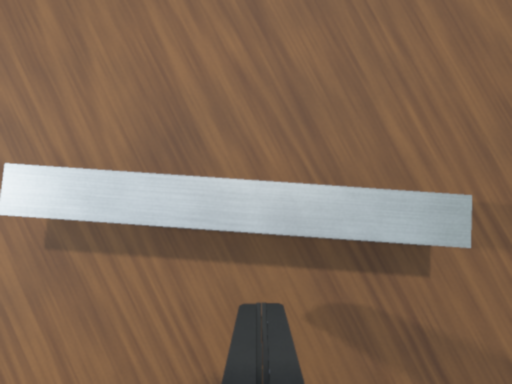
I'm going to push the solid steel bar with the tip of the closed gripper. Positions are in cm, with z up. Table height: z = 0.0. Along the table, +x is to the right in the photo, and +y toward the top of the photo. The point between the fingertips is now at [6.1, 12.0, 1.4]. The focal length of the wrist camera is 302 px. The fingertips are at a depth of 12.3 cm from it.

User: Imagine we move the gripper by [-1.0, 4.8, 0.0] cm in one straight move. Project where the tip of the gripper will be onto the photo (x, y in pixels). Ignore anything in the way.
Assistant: [236, 192]

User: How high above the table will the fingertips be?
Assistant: 1.4 cm

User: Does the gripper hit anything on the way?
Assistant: Yes
